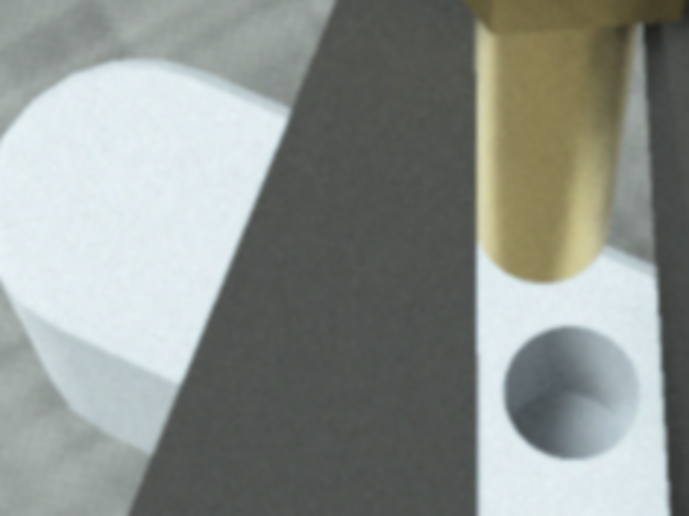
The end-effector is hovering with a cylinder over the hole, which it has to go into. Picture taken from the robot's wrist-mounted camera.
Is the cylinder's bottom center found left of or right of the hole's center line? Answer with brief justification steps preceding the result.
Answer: Bottom at (542,225), hole at (571,392)
Gap along the axis ≈ 31.4 mm
Pushed straight in, it lands at (529,389)
Its miss has a component of 41.8 px left
Scale that way ≈ 14.19 px/mm
Offset = 41.8 / 14.19 = 2.9 mm
=> left

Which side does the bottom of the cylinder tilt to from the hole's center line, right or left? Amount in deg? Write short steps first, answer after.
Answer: Bottom at (542,225)
20 mm back along its center line: (553,79)
If it were straight, that would be at (553,79)
The difference has a component of 0.0 px right
At about 19.65 px/mm, that's 0.0 / 19.65 = 0.0 mm
Its top leans asin(0.0 / 20) = 0° that way
=> 0 deg

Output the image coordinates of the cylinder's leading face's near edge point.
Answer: (536,275)

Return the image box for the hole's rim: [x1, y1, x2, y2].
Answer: [502, 325, 640, 460]

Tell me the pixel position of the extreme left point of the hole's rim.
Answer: (502,384)

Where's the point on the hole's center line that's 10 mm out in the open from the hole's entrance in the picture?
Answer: (577,346)

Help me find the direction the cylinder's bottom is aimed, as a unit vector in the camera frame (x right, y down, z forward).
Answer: [0.00, 0.50, 0.86]
